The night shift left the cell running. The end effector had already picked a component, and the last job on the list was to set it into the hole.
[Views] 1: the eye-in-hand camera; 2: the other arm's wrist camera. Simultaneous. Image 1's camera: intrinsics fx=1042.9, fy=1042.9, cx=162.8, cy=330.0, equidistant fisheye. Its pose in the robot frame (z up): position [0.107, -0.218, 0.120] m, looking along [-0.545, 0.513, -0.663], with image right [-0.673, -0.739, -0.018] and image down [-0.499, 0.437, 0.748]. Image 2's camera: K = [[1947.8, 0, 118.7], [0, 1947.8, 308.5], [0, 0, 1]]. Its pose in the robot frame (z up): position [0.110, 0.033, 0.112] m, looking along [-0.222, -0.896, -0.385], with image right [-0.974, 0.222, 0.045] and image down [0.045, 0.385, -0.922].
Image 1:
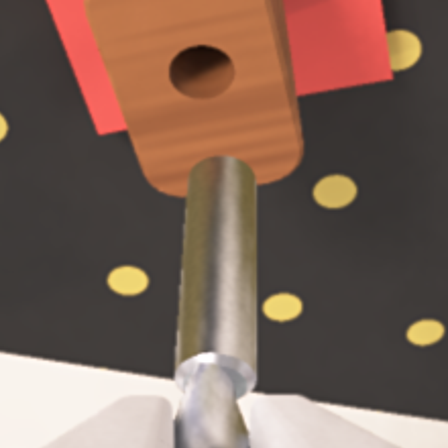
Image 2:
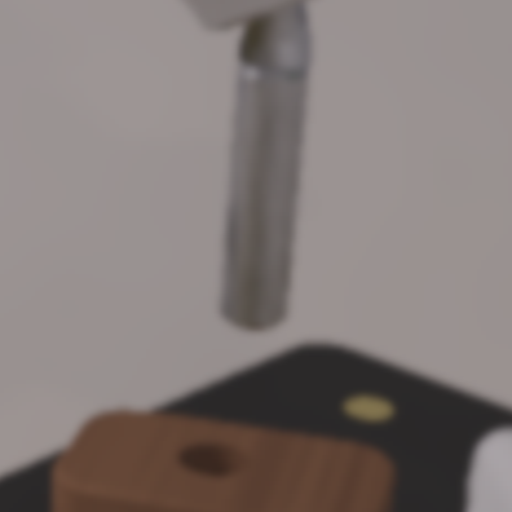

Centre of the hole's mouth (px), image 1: (201, 72)
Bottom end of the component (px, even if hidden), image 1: (222, 177)
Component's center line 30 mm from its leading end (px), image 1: (215, 375)
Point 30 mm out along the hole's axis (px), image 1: (204, 226)
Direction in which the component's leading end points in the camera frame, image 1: [0.06, -0.76, 0.64]
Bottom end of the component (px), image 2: (252, 318)
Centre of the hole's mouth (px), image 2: (213, 459)
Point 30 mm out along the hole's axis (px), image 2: (230, 225)
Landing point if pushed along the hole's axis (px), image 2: (241, 457)
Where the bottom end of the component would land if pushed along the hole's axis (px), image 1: (218, 89)

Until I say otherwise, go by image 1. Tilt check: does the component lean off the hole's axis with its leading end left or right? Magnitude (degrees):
Right, 2.5°

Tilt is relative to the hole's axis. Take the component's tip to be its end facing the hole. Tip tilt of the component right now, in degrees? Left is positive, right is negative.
-2.5°

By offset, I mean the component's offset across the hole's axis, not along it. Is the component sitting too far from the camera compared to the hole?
Yes

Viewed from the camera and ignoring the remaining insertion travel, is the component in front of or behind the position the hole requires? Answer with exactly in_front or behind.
behind
